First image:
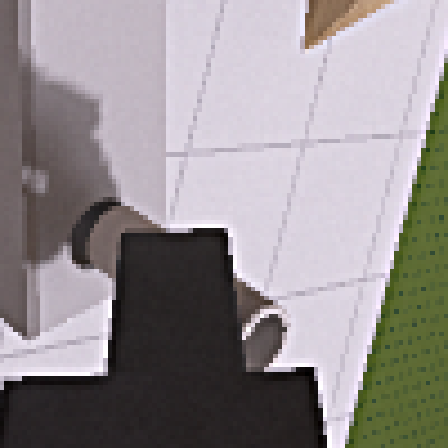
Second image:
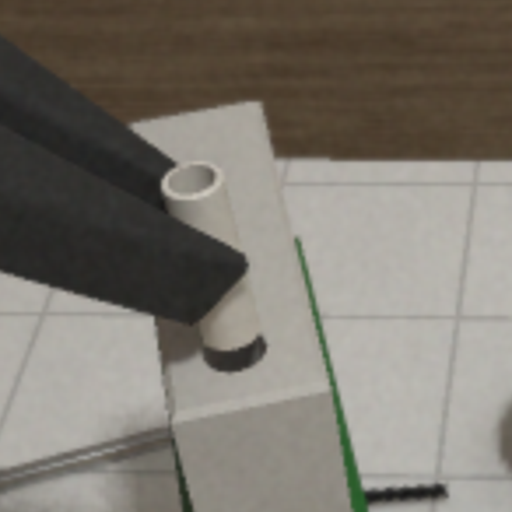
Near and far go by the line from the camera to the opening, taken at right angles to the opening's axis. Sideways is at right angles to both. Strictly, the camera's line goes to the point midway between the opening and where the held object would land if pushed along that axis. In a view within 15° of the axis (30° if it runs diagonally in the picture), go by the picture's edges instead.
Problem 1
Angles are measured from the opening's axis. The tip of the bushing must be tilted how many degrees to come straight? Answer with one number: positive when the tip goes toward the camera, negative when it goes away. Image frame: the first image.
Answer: +3°
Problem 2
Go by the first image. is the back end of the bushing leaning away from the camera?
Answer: no
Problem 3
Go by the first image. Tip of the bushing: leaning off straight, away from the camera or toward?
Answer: Away
